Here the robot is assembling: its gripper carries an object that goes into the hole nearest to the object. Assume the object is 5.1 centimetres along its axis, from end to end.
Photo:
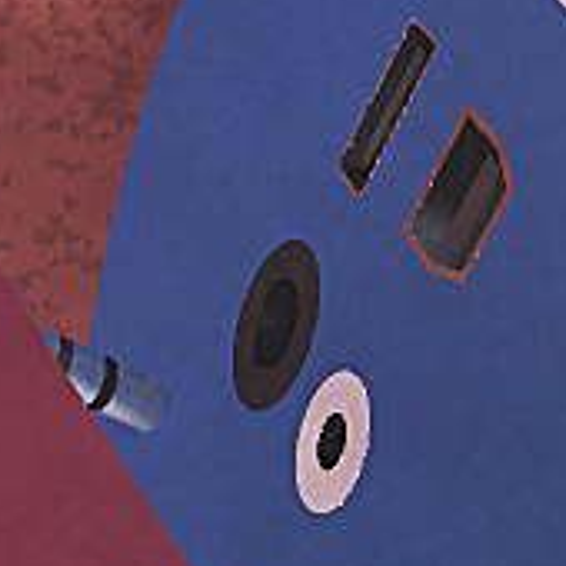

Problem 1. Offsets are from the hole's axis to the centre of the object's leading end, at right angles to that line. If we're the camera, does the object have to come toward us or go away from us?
toward us

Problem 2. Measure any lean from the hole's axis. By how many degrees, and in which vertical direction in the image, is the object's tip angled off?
4° down

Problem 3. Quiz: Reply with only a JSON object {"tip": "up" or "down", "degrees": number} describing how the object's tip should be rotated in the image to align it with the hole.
{"tip": "up", "degrees": 4}

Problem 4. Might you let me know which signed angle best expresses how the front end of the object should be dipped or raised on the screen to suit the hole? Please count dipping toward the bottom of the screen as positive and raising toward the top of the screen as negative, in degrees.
-4°

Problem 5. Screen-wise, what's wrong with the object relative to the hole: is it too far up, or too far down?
It's too far down on the screen.
